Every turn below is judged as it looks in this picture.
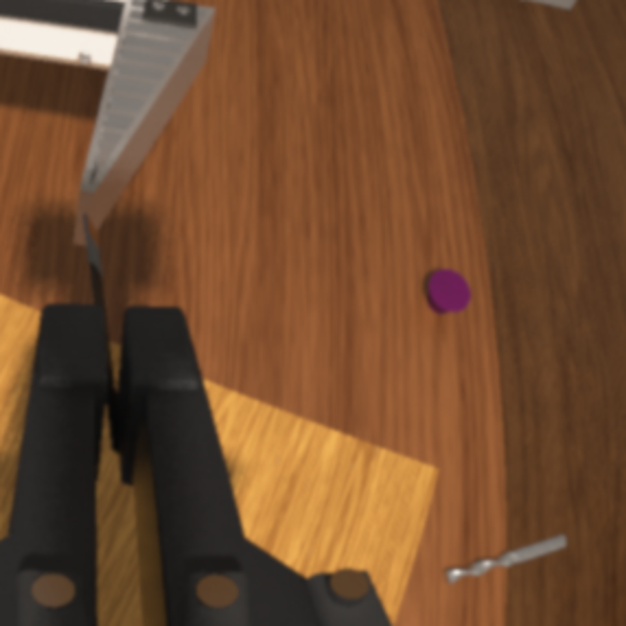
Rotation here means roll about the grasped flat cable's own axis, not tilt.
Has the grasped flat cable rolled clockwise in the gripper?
no
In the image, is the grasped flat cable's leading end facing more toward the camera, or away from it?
away
